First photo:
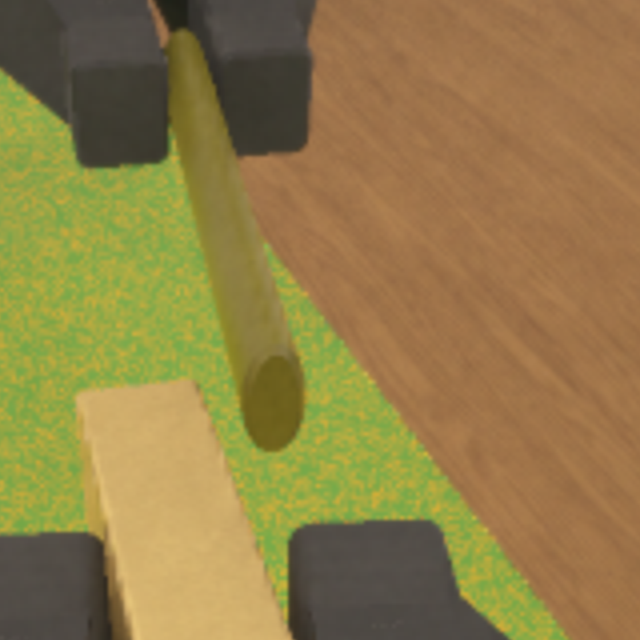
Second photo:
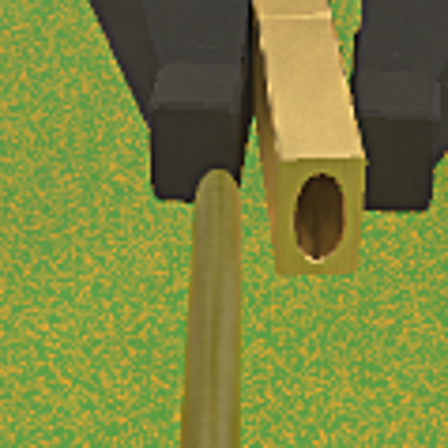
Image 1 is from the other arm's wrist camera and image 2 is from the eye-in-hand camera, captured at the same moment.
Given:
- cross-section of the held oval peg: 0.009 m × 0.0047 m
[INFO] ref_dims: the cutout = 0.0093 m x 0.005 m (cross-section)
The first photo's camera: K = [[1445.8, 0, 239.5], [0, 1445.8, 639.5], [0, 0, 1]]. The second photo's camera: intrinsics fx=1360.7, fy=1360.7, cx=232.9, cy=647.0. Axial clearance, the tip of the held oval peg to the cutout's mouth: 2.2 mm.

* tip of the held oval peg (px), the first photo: (275, 404)
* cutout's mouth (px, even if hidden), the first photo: (142, 467)
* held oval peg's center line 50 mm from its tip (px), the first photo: (197, 125)
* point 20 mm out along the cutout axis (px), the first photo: (106, 337)
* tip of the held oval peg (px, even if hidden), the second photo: (218, 211)
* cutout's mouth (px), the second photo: (319, 218)
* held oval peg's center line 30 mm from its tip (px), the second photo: (211, 399)
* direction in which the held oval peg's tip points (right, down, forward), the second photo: [0.01, -0.72, 0.69]
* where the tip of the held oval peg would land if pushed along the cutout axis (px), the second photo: (217, 198)
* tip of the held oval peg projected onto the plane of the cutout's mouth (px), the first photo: (281, 419)
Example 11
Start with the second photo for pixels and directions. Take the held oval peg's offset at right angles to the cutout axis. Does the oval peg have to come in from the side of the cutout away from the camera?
No
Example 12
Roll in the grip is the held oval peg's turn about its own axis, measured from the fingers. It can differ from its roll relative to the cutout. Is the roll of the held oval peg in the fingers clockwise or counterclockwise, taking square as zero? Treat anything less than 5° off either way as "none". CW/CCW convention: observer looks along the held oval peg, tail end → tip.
none
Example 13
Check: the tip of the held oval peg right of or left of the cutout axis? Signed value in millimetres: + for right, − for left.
-9.4
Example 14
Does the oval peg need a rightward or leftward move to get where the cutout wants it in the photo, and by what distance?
Rightward, 9.4 mm
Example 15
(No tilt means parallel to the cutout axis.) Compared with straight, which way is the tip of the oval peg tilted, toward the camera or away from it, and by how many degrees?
Away from the camera, 4°
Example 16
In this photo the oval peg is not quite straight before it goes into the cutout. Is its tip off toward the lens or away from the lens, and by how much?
Away from the lens, 4°
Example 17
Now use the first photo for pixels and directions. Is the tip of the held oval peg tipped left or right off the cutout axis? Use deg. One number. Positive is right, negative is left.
-5
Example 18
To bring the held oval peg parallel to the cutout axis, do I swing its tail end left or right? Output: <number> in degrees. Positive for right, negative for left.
-5
